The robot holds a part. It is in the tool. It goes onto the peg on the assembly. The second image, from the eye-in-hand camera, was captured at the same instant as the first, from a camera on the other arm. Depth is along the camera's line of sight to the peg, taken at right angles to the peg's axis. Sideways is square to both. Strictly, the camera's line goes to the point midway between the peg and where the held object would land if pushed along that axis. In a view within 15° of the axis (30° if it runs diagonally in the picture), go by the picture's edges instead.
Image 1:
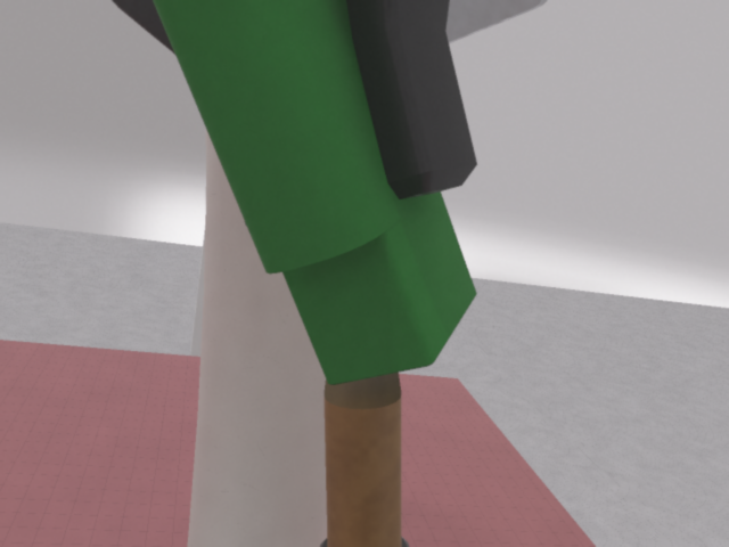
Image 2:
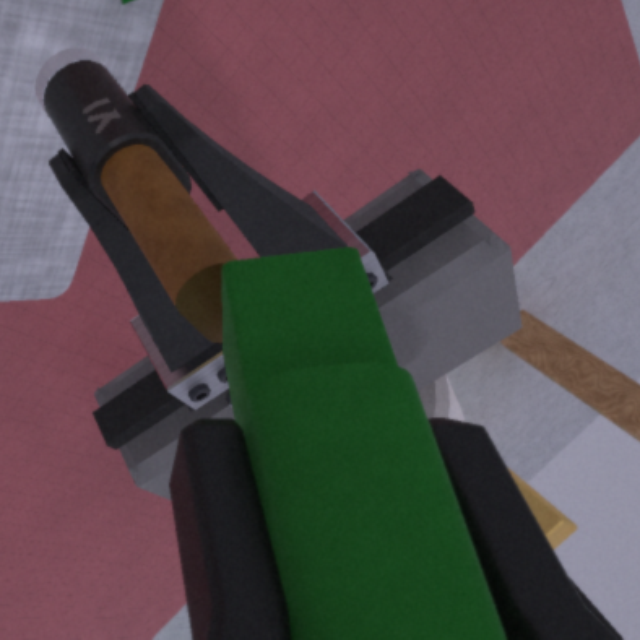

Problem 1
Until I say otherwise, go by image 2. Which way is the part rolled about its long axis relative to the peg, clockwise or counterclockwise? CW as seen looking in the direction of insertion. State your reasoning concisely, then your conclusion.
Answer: Across its leading end, its midline runs from (221, 311) to (344, 298)
Matched to the peg, that would run from (226, 322) to (342, 287)
So it's rolled about 23° clockwise
So: Clockwise
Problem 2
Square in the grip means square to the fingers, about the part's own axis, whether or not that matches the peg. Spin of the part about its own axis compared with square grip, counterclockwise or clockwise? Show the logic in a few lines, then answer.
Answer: Across its leading end, its midline runs from (221, 311) to (344, 298)
Square in the fingers, that would run from (222, 305) to (341, 305)
So it's rolled about 12° counterclockwise
So: Counterclockwise
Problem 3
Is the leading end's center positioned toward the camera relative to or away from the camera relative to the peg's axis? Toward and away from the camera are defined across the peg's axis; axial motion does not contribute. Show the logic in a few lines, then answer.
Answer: Image 2: leading end at (282, 305), peg at (224, 305)
Image 1: leading end at (407, 337), peg at (362, 381)
Let g be the gap along the axis, d the offset away from image 2's camera, and s the offset to the right in image 2
s ≈ 5.8 mm
In image 2 it looks 3.6 mm out along the axis: 0.83 g + 0.55 d - 0.02 s = 3.6
In image 1 it looks 5.5 mm out along the axis: 0.93 g - 0.36 d - 0.02 s = 5.5
Solving: g = 5.5 mm, d = -1.5 mm
So: Toward
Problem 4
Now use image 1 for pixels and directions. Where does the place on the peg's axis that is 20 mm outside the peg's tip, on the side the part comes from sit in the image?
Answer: (360, 226)
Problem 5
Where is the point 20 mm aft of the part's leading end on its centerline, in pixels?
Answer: (351, 190)
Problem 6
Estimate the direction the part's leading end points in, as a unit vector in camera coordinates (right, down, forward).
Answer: [0.35, 0.91, 0.21]
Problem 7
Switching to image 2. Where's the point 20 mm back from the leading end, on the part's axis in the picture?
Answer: (324, 474)
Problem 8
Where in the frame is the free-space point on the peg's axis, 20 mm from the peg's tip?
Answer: (313, 437)
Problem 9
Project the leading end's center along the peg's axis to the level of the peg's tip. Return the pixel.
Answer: (258, 274)
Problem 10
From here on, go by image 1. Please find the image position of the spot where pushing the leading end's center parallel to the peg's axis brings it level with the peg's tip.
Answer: (407, 377)
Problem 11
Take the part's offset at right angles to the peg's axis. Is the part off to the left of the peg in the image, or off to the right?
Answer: It's off to the right.
